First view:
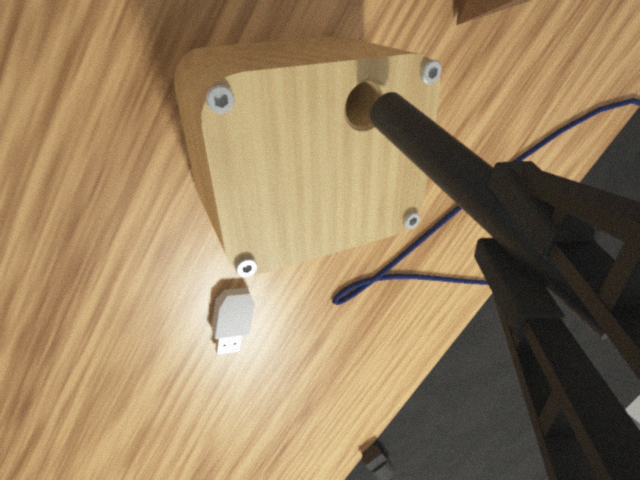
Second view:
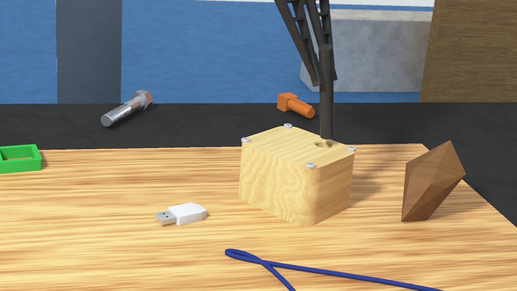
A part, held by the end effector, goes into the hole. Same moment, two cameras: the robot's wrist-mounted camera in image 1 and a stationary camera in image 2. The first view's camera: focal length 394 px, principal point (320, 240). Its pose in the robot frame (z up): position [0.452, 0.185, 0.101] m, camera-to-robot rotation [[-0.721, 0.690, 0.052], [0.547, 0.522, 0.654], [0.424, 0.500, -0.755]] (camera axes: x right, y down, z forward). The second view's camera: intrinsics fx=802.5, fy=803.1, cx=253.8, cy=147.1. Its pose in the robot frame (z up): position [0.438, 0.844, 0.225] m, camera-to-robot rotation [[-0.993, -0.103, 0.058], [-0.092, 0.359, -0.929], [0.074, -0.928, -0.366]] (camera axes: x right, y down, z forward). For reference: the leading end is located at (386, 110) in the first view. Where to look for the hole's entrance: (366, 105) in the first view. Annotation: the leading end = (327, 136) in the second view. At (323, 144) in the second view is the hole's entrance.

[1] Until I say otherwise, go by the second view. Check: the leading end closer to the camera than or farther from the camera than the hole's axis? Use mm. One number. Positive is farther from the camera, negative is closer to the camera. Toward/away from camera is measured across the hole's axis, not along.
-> -1.0
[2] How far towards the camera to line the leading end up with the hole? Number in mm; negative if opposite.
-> -1.0
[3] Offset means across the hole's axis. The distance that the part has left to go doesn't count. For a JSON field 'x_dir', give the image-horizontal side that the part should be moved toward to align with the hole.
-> left
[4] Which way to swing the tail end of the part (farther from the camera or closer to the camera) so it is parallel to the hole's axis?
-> Farther
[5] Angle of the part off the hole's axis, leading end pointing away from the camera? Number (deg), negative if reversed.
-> 10
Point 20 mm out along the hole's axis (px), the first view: (406, 124)
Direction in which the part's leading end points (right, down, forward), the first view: [-0.42, -0.66, 0.62]
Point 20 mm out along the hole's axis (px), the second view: (326, 120)
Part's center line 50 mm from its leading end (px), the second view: (326, 78)
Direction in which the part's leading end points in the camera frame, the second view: [0.06, 0.86, 0.51]
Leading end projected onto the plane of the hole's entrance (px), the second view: (326, 144)
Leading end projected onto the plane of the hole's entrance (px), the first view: (372, 104)
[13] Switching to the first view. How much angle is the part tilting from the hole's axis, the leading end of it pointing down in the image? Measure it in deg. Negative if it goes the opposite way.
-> -10
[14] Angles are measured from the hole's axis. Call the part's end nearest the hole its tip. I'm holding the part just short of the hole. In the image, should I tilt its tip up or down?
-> Down
